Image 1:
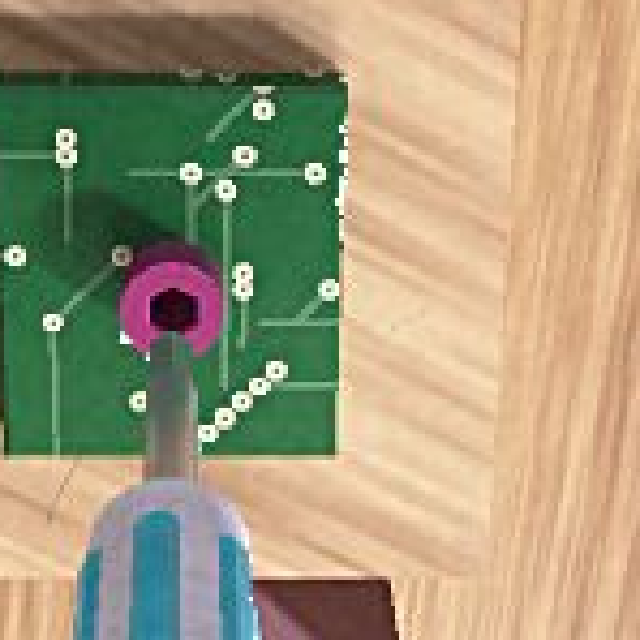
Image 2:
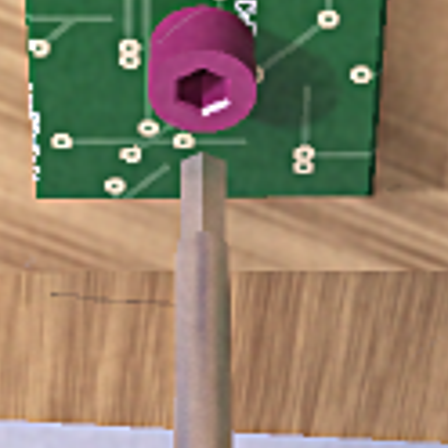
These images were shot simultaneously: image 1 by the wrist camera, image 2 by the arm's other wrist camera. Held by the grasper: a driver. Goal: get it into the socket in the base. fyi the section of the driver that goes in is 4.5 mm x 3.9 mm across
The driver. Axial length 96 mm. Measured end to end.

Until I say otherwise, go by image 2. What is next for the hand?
It's lined up and straight, so slide it straight in.
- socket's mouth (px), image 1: (172,312)
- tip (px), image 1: (171,351)
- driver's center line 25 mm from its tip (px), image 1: (170,463)
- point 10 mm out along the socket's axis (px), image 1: (171,350)
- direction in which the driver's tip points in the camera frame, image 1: [0.00, -0.43, 0.90]
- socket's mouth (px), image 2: (202,91)
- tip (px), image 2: (202,168)
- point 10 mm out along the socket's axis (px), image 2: (202,166)
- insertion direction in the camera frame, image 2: [-0.02, -0.56, 0.83]
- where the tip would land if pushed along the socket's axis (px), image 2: (202,91)
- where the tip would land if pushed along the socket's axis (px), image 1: (172,312)
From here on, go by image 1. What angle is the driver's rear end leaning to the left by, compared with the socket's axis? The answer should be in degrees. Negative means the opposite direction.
0
